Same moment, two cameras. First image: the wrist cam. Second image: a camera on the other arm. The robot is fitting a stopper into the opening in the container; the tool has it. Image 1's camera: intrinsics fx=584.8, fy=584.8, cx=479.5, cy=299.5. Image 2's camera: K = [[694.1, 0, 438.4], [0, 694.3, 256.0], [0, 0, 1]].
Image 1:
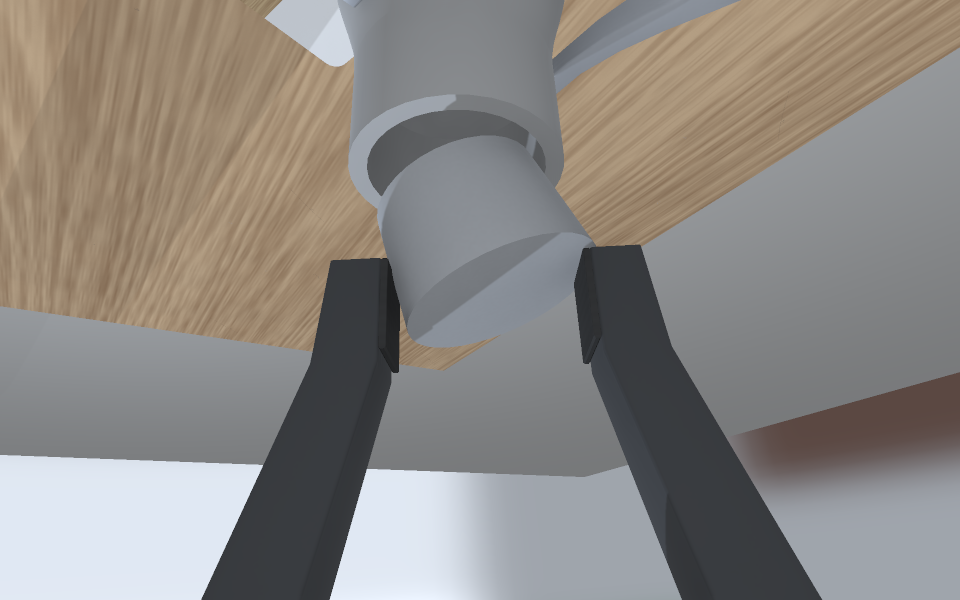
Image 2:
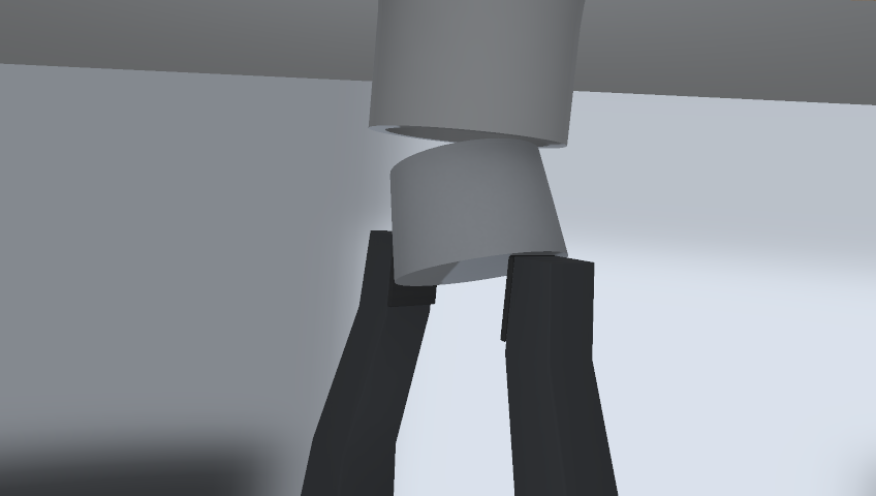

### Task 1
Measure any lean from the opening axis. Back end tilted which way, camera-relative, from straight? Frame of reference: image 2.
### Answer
Toward the camera.
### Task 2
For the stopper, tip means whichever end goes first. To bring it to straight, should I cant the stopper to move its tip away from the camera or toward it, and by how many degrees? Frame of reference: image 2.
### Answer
Tip toward the camera, 15°
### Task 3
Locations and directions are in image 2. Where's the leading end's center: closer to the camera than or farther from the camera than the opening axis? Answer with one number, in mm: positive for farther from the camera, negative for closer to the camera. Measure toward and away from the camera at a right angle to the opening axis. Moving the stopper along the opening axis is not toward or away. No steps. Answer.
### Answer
0.1
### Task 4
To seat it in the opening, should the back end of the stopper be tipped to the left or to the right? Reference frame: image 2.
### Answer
left
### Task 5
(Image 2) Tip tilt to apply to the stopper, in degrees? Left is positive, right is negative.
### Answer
-14°
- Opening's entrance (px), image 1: (457, 172)
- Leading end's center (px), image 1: (457, 197)
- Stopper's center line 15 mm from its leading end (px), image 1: (488, 262)
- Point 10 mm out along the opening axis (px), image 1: (458, 217)
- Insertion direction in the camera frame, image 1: [-0.04, -0.91, 0.42]
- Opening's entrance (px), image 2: (467, 137)
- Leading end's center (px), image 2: (464, 164)
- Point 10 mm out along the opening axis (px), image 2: (462, 186)
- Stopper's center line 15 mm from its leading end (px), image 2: (475, 235)
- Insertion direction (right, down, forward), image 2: [0.09, -0.99, -0.10]
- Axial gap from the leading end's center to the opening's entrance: 5.5 mm
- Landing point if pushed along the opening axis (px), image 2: (467, 137)
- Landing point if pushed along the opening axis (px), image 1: (456, 173)
